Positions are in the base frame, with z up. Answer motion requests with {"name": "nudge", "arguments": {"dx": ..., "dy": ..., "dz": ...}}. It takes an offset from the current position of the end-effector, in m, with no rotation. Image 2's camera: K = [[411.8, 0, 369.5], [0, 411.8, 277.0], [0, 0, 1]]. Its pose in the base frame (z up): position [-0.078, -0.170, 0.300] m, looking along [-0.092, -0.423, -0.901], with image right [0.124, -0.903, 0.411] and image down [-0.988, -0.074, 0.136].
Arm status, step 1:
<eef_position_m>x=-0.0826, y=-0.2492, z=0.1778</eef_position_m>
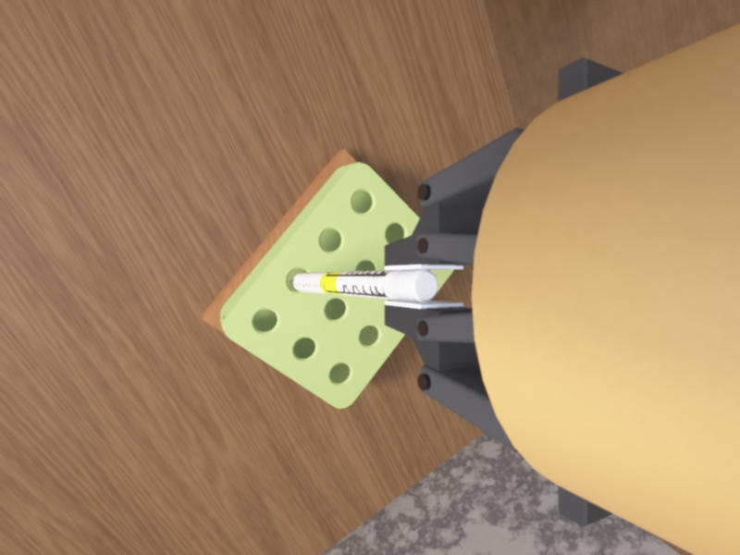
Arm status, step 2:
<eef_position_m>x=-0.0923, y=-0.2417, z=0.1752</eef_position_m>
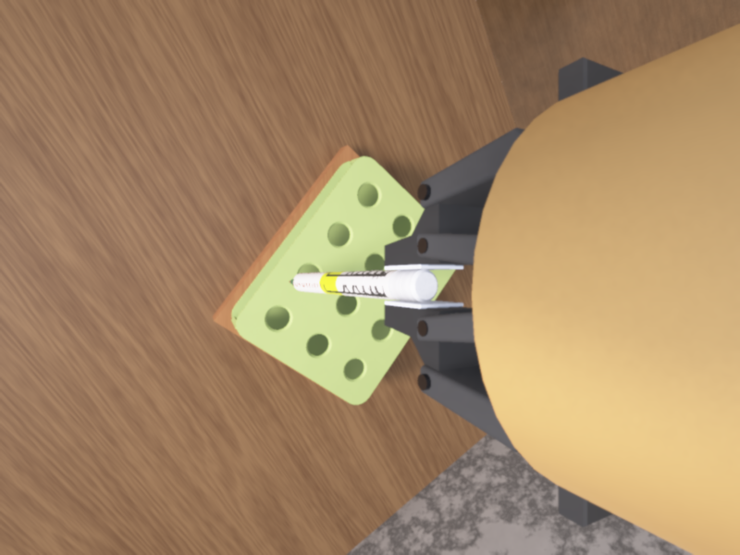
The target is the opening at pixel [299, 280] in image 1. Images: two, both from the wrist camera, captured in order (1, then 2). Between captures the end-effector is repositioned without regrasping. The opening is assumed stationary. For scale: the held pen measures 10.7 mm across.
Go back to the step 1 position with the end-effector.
{"name": "nudge", "arguments": {"dx": 0.0097, "dy": -0.0075, "dz": 0.0026}}
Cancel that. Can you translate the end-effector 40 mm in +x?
{"name": "nudge", "arguments": {"dx": 0.0400, "dy": 0.0000, "dz": 0.0000}}
